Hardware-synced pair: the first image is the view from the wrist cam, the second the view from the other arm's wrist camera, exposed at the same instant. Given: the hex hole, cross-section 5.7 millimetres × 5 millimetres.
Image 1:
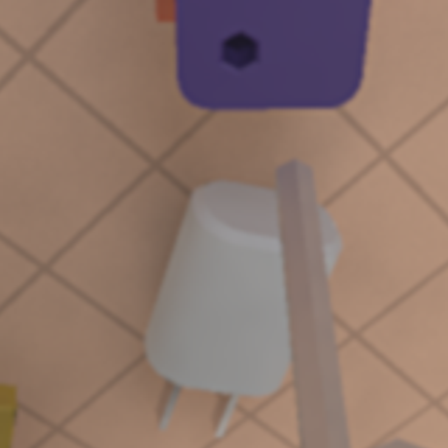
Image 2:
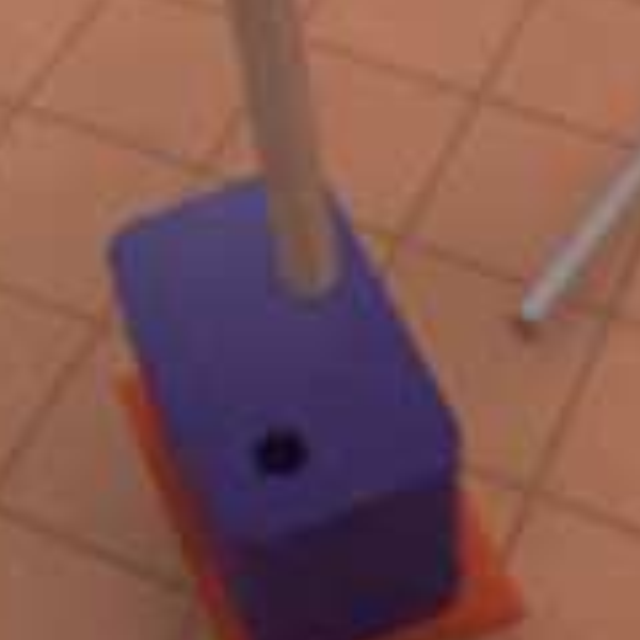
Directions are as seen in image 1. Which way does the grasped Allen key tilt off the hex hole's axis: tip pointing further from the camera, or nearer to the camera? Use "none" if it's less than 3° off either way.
none

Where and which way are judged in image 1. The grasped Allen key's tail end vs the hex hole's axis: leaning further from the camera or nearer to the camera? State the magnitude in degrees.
1° nearer

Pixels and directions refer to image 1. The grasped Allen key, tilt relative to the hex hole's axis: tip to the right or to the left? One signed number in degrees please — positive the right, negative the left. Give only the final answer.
+1

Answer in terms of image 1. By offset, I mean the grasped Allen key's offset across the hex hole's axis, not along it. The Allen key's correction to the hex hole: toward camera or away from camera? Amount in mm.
Toward camera, 2 mm.

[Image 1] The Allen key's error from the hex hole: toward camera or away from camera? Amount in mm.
Away from camera, 2 mm.
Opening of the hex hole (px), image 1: [239, 53]
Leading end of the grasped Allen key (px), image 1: [293, 175]
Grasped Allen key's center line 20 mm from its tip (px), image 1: [304, 268]
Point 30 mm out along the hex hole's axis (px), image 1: [251, 168]
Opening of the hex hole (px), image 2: [280, 452]
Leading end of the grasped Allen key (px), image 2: [310, 276]
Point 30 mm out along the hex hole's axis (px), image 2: [248, 284]
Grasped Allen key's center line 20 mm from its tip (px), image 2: [284, 128]
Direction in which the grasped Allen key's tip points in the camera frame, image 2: [0.13, 0.57, 0.81]
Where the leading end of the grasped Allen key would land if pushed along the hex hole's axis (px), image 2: [333, 444]
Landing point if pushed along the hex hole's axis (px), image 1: [276, 61]
